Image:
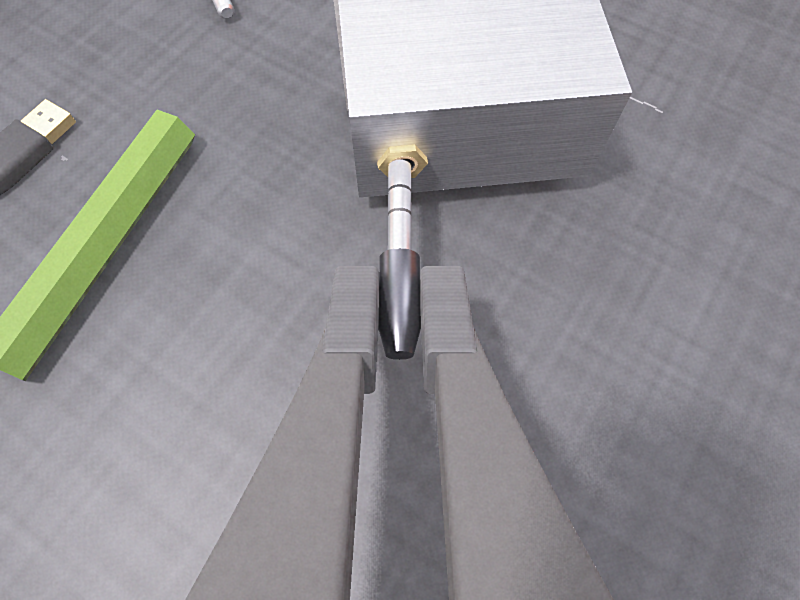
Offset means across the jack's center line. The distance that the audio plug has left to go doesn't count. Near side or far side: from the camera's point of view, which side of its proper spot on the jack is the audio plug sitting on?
Near side
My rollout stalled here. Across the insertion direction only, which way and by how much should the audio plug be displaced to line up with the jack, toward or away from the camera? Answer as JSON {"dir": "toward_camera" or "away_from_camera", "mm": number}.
{"dir": "away_from_camera", "mm": 1.6}
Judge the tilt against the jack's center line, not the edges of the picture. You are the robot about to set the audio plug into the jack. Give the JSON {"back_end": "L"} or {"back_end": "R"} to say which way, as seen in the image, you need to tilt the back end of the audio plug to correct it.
{"back_end": "R"}
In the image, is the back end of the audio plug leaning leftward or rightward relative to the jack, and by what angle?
Leftward, 6°
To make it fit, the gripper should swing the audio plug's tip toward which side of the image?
Left
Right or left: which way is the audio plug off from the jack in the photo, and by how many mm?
Left, 0.9 mm
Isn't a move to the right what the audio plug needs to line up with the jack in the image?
Yes
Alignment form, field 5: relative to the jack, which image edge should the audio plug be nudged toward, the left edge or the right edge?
Right edge
